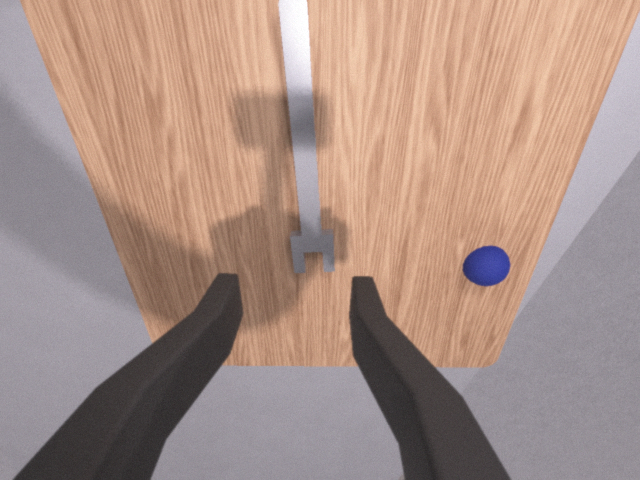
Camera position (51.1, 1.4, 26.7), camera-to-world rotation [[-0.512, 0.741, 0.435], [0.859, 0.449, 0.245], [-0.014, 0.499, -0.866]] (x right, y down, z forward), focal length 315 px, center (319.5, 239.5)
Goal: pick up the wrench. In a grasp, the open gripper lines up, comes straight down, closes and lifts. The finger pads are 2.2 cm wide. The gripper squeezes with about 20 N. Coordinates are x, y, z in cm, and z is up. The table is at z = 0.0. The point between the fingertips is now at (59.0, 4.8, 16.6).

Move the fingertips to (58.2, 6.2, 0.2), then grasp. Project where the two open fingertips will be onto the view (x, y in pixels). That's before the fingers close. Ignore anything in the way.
(304, 172) and (356, 173)

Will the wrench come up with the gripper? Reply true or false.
false

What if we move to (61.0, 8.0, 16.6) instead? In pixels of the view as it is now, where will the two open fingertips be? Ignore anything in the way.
(288, 352) and (385, 354)

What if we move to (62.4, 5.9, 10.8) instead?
(256, 279) and (328, 280)

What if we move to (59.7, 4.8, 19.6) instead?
(211, 368) and (344, 371)

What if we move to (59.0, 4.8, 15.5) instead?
(248, 279) and (349, 281)

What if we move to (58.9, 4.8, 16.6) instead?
(242, 293) and (352, 295)

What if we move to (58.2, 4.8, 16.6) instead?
(248, 282) and (361, 284)

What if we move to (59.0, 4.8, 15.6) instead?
(246, 280) and (348, 282)

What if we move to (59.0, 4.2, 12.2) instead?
(250, 236) and (335, 238)
